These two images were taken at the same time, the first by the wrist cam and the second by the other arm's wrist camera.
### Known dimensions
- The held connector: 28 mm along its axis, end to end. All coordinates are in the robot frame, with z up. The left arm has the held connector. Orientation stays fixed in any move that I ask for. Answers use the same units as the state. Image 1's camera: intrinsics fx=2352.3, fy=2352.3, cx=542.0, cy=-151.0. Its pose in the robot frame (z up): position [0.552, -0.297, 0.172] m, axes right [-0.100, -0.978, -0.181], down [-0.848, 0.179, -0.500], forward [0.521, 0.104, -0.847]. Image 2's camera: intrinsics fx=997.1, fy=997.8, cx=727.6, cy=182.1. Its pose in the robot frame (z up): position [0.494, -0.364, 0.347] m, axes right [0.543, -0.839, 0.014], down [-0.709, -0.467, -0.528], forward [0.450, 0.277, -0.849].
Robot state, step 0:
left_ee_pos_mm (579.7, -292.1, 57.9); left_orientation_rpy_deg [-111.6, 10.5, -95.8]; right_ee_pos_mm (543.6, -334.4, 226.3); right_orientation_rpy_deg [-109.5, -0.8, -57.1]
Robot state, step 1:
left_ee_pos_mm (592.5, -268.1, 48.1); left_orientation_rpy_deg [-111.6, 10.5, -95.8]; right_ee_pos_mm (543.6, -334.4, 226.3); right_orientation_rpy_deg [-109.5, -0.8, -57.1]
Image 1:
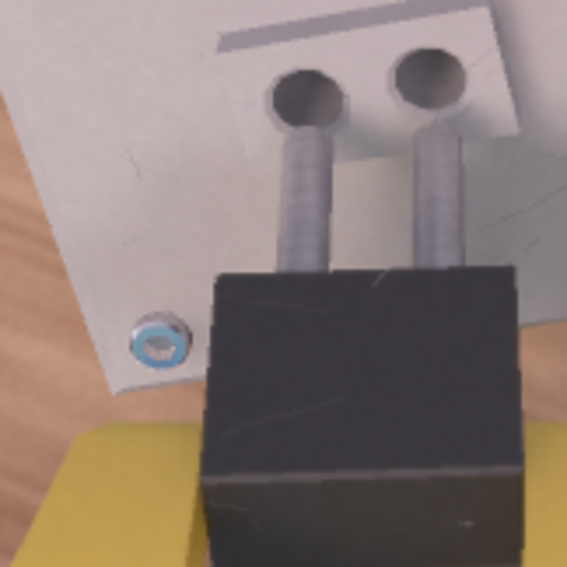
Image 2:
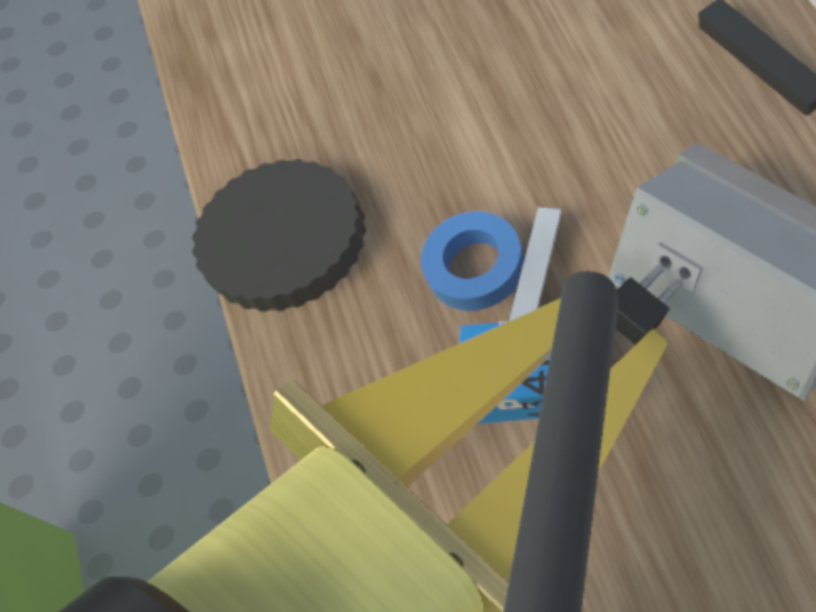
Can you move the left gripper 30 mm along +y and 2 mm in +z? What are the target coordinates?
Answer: (592.5, -238.1, 50.1)
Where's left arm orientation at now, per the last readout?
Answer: [-111.6, 10.5, -95.8]
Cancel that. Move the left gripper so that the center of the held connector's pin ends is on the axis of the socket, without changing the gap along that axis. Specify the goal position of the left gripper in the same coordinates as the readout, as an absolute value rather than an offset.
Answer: (593.5, -268.1, 49.6)
